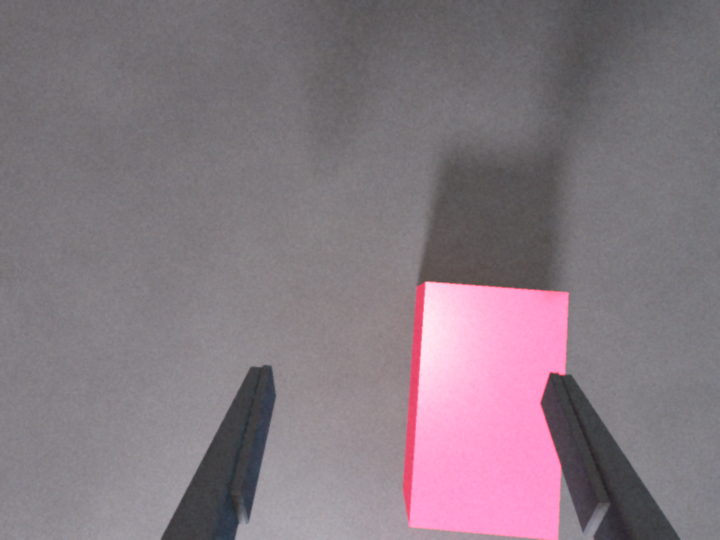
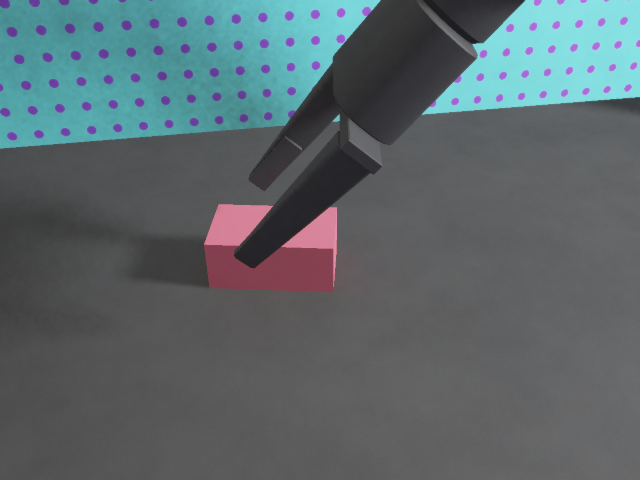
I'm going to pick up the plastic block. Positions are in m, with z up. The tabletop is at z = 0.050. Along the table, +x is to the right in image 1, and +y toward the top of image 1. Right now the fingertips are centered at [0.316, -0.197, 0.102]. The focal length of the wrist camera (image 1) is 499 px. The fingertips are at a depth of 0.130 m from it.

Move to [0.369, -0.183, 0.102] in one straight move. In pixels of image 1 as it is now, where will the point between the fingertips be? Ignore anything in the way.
[609, 329]

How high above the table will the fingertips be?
0.052 m

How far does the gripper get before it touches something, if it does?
All the way

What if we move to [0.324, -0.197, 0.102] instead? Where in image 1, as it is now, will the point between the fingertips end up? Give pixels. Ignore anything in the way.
[436, 383]

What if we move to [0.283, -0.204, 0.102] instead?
[280, 409]

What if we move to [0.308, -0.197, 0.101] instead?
[374, 383]

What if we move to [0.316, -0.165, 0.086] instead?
[403, 268]
